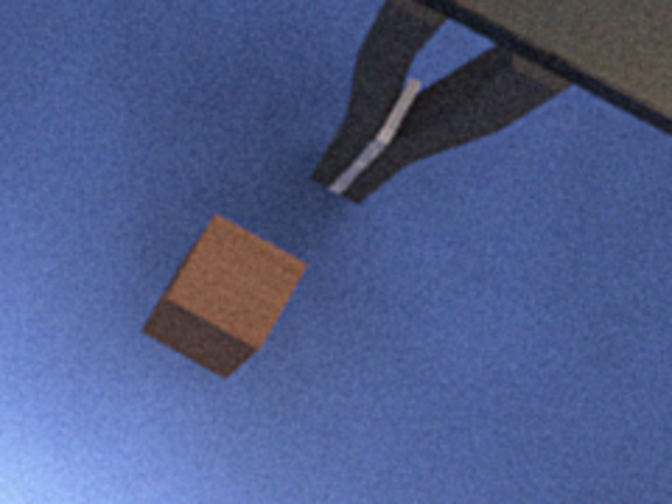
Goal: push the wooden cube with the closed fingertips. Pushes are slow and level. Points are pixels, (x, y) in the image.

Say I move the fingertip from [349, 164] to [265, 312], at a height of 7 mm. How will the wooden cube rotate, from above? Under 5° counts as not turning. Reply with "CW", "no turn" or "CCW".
CW
